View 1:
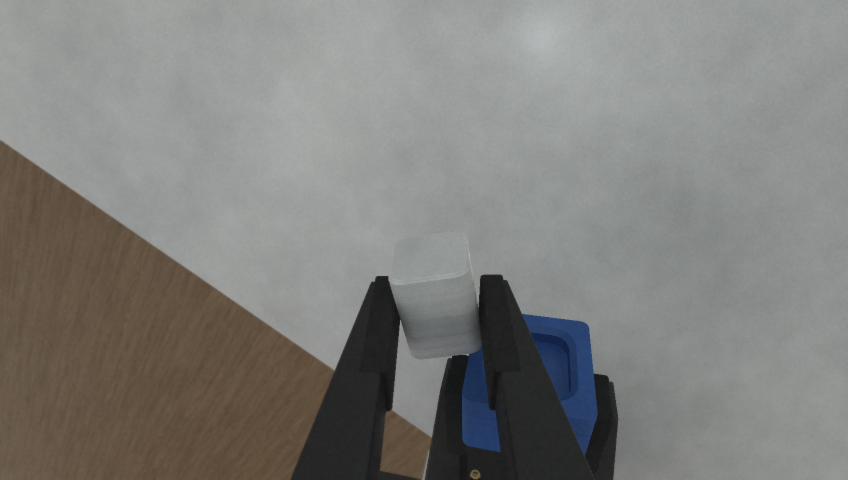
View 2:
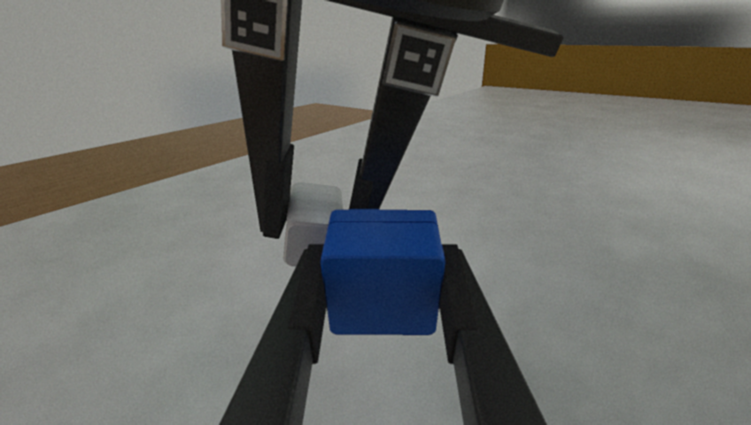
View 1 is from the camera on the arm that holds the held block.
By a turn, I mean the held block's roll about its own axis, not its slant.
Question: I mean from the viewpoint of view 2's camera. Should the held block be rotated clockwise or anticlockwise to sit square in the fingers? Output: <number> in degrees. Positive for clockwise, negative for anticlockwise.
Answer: 0
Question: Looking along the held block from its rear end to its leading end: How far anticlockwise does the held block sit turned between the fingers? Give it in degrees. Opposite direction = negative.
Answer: 0
